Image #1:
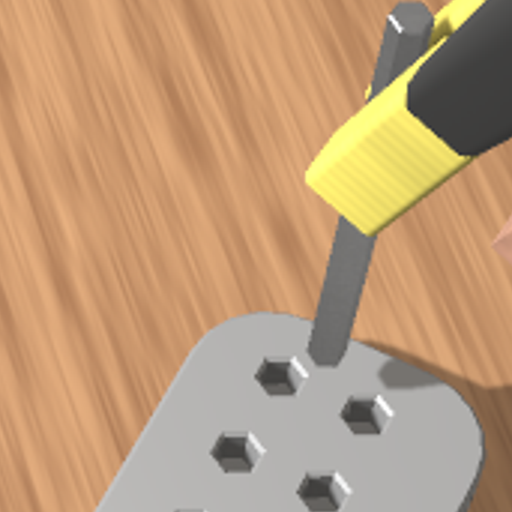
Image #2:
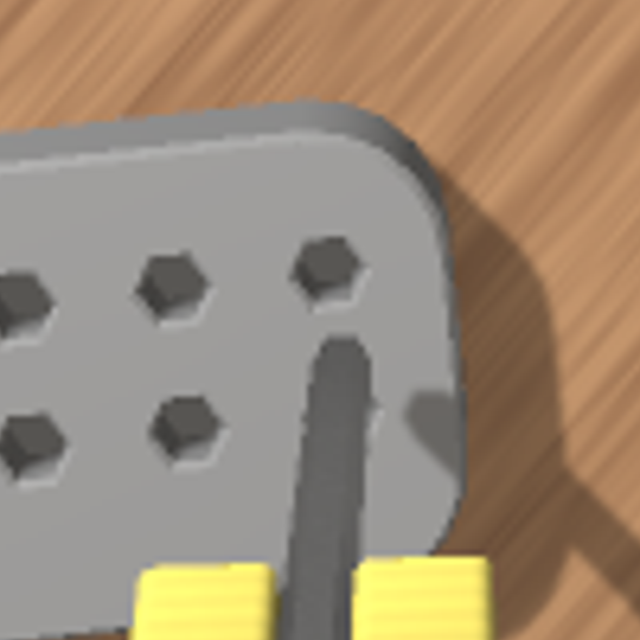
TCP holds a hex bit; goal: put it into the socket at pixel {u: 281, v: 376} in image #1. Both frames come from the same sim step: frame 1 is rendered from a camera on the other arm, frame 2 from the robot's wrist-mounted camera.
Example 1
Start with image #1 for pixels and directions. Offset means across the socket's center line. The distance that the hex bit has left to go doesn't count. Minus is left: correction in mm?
-4 mm
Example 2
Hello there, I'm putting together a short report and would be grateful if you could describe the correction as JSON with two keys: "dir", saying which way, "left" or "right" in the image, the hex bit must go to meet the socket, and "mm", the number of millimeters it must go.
{"dir": "left", "mm": 4}
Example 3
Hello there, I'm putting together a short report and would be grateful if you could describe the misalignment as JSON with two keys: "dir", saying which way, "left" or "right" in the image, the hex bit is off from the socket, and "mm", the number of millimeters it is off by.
{"dir": "right", "mm": 4}
